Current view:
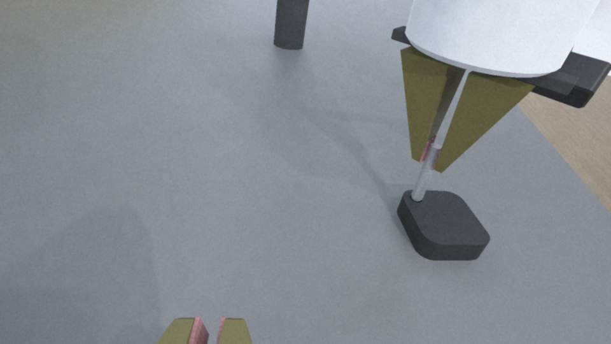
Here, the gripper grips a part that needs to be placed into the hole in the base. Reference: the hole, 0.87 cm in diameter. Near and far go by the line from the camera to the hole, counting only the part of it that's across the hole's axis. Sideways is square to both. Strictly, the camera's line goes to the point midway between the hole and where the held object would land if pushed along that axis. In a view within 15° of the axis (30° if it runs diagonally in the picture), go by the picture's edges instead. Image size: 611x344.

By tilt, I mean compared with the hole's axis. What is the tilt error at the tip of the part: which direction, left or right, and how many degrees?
Right, 2°
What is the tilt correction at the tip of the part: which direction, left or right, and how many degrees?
Left, 2°
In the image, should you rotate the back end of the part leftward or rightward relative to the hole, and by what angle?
Rightward, 2°
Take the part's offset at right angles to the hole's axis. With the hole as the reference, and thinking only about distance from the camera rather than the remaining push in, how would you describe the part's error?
Closer to the camera than the target
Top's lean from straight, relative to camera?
3° away from the camera.
